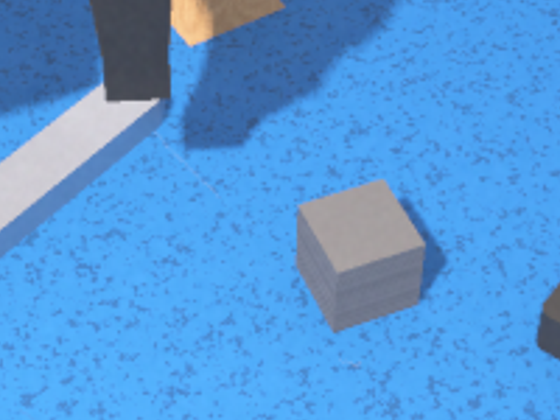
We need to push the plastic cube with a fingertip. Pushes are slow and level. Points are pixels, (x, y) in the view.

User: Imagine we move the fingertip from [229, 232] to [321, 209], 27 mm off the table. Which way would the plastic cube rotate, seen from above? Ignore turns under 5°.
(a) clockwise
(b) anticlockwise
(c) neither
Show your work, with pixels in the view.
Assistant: In the view, it goes mostly right.
The center of mass is at [358, 255]. Projected to the push's height, it's at [360, 233].
The push's line passes above the center of mass.
Pushing right, above the center of mass, turns it clockwise.
Answer: a
